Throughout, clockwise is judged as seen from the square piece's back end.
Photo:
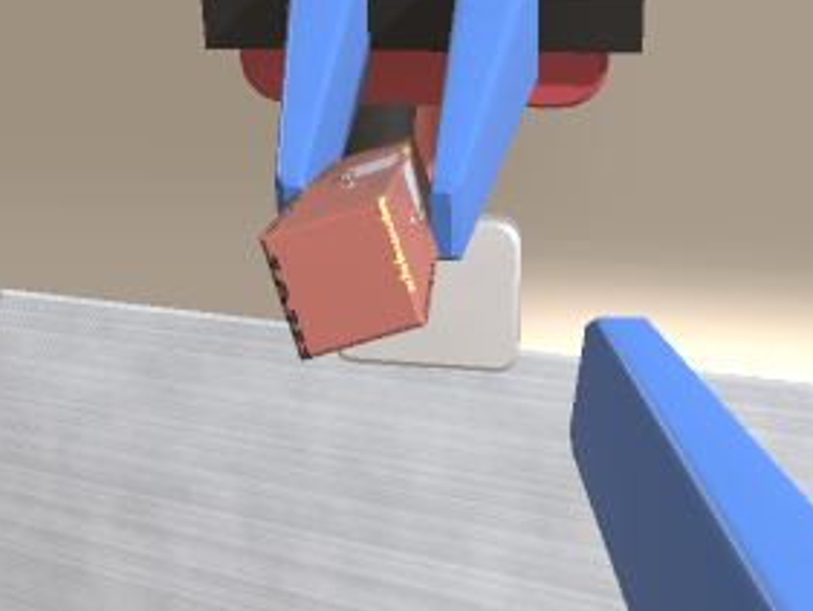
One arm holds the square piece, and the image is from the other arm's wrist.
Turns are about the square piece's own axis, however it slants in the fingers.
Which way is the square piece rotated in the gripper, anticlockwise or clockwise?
Clockwise
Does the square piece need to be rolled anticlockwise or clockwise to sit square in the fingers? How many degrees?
Anticlockwise, 19°
